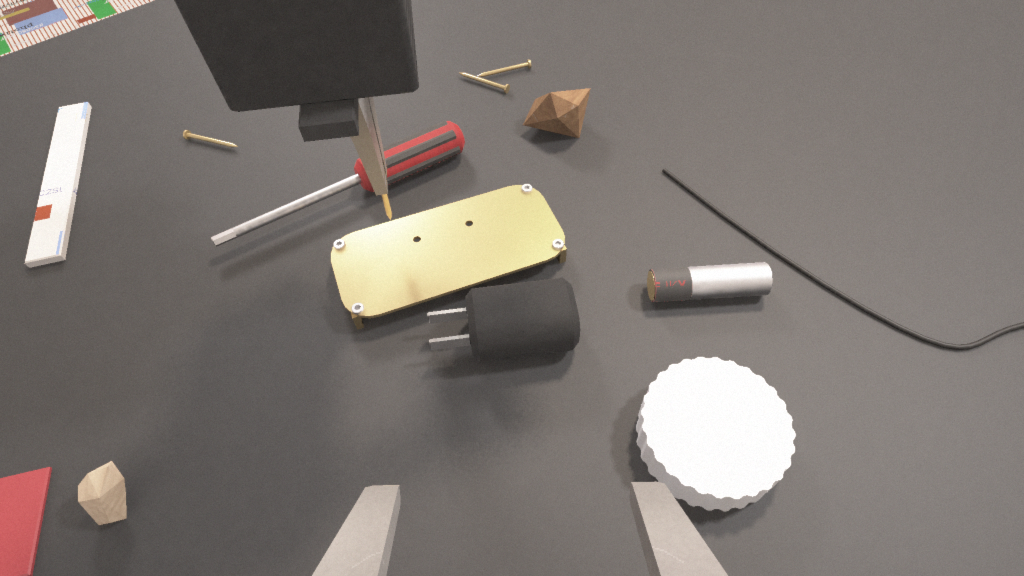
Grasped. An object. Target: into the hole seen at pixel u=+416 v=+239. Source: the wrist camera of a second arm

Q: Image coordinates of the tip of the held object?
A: (390,219)

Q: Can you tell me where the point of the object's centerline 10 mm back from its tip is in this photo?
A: (386,202)

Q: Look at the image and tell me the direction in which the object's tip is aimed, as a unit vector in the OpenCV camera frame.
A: [0.03, 0.63, 0.78]

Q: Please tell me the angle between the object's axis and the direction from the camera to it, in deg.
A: 47

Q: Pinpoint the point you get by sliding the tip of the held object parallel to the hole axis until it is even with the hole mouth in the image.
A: (396,240)

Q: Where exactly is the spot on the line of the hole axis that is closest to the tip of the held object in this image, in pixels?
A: (411,217)
